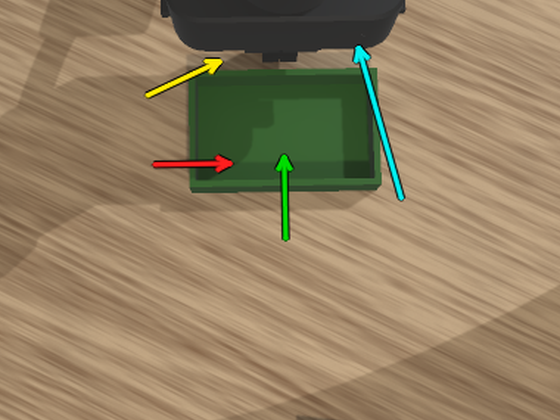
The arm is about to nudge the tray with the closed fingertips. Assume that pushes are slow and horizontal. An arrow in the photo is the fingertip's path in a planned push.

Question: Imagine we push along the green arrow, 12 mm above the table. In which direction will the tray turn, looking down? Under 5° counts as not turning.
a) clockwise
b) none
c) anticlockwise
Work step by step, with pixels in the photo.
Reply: The push goes from (285, 238) to (284, 157).
In the photo, it goes mostly up.
The center of mass is at (283, 132).
The push's line passes through the center of mass.
Pushing up, through the center of mass, slides it with almost no turn.
Answer: b
